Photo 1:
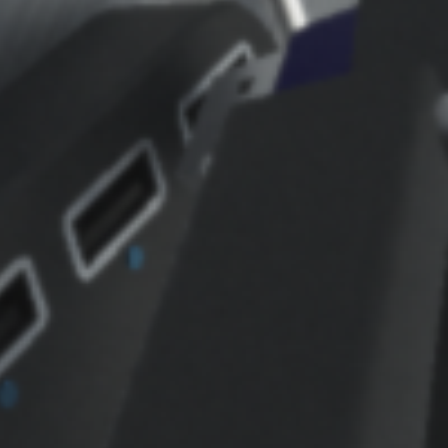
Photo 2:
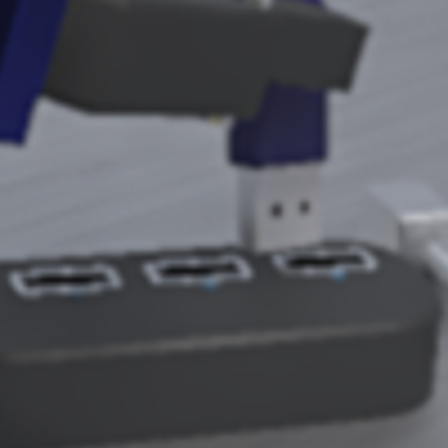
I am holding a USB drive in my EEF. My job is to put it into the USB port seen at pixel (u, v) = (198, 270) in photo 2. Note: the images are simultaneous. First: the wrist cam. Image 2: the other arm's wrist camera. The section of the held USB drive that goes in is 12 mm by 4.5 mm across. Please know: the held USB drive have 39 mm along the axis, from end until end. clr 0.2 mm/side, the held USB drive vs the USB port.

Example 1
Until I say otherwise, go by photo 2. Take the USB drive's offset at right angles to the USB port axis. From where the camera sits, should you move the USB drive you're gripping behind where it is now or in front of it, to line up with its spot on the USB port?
In front
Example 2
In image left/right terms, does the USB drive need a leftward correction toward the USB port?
Yes
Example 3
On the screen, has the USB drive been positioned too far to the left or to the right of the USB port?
It has been positioned too far to the right.
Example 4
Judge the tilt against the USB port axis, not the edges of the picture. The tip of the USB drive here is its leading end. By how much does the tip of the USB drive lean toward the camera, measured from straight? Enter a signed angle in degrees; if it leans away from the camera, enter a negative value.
14.8°
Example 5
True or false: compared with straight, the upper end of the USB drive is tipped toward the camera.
False
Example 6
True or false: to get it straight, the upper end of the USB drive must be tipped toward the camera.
True
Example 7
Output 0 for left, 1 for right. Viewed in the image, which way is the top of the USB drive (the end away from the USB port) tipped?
0
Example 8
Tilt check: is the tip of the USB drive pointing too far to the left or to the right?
right
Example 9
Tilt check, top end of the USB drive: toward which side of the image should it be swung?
Right
